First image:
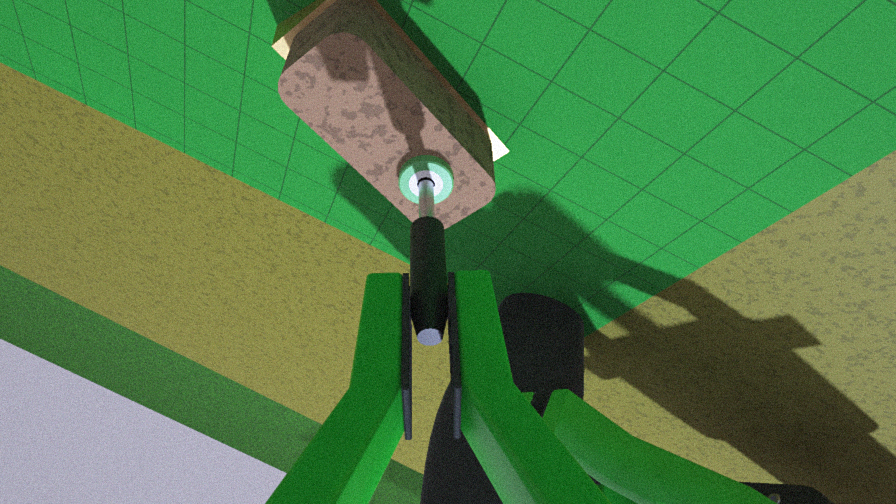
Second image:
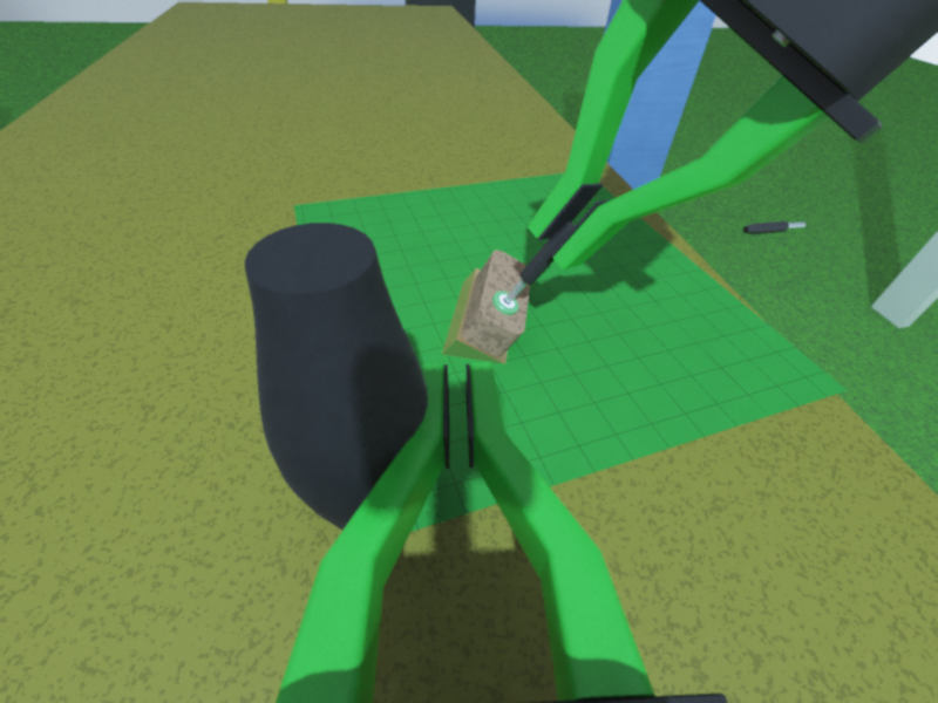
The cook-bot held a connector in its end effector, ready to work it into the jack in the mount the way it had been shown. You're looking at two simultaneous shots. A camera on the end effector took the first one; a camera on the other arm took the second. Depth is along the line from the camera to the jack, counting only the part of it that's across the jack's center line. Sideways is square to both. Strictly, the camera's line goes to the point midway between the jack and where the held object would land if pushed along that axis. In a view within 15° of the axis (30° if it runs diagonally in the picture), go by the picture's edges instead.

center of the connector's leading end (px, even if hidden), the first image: [426, 184]
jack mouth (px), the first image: [426, 184]
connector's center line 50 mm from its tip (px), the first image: [429, 327]
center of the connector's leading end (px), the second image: [507, 300]
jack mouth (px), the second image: [507, 301]
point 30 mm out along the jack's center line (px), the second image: [539, 260]
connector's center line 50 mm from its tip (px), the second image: [568, 230]
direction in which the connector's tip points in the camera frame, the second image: [-0.48, 0.54, 0.69]
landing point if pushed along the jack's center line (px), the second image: [507, 301]
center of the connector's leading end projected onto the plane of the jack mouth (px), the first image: [426, 184]

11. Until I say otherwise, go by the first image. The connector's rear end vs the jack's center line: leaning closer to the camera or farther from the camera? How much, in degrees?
closer, 0.2°

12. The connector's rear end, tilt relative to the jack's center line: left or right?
right

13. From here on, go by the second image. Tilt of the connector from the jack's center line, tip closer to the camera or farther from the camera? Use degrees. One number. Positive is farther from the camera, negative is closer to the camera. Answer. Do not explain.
0.7

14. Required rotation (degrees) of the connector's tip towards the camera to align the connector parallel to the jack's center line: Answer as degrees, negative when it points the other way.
0.7
